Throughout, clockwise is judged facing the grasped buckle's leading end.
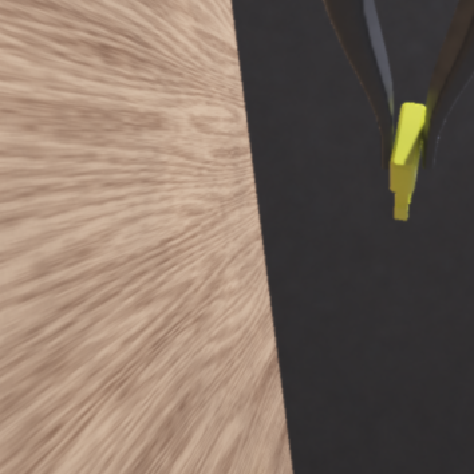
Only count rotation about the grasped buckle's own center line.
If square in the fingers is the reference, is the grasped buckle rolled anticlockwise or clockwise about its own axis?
Anticlockwise
